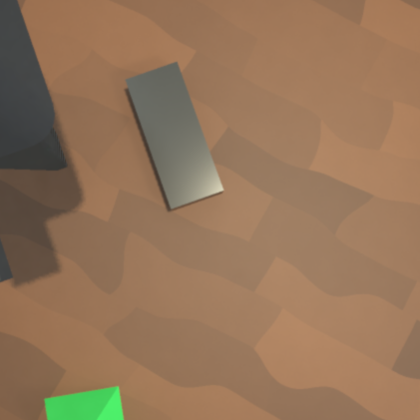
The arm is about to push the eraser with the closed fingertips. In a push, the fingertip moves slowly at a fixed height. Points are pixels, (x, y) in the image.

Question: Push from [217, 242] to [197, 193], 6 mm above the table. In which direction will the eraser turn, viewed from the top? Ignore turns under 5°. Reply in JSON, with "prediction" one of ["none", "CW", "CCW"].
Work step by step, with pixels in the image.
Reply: In the image, it goes mostly up.
The center of mass is at [174, 137].
The push's line passes through the center of mass.
Pushing up, through the center of mass, slides it with almost no turn.
Answer: {"prediction": "none"}
